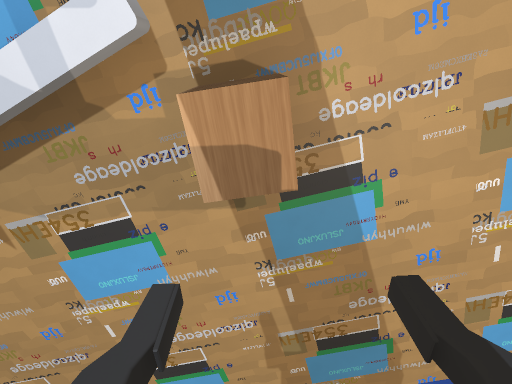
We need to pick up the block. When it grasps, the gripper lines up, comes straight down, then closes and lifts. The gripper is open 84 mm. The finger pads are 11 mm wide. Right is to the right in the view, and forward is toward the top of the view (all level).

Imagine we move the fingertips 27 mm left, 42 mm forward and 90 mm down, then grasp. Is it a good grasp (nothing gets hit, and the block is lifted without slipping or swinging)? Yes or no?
Yes

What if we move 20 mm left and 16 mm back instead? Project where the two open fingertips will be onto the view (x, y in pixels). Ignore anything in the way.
(140, 320) and (335, 314)

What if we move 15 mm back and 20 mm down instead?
(195, 284) and (364, 278)

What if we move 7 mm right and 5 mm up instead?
(198, 301) and (413, 294)

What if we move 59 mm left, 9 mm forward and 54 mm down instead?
(97, 209) and (245, 204)

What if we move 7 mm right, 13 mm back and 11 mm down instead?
(205, 296) and (386, 290)
